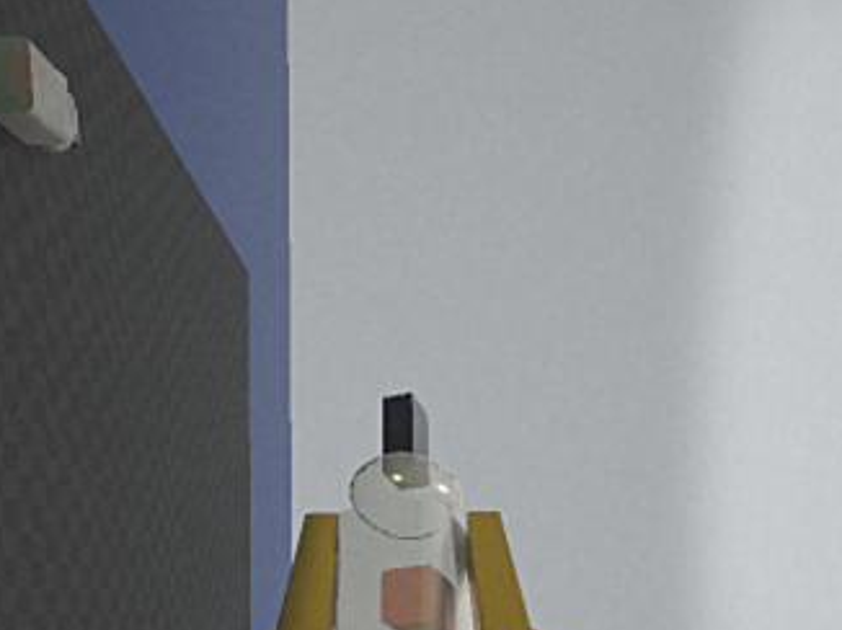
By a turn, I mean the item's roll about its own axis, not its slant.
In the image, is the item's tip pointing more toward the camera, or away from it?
Away
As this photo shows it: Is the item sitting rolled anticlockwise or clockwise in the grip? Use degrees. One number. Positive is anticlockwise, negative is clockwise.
19
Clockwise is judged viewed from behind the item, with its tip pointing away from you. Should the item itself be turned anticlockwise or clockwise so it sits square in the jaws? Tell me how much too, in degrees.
Clockwise, 19 degrees
